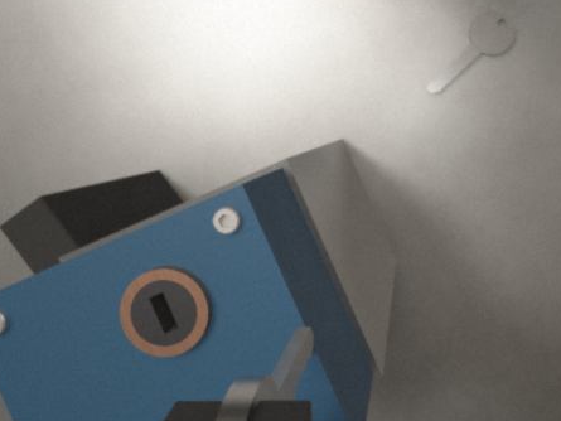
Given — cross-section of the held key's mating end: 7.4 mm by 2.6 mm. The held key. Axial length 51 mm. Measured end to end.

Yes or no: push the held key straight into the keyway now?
No. Roll the held key 23 degrees counterclockwise, as seen from its back end. Move the held key 29 mm left and 5 mm up in the image. Then slide it straight in.
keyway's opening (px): (163, 313)
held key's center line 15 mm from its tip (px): (290, 374)
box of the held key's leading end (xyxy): [300, 334, 313, 345]
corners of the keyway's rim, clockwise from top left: (148, 298), (162, 291), (179, 327), (164, 334)
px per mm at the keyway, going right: 5.0
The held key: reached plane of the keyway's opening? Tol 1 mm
yes
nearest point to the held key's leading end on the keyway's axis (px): (163, 313)
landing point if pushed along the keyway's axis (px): (307, 339)
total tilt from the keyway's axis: 1 degree
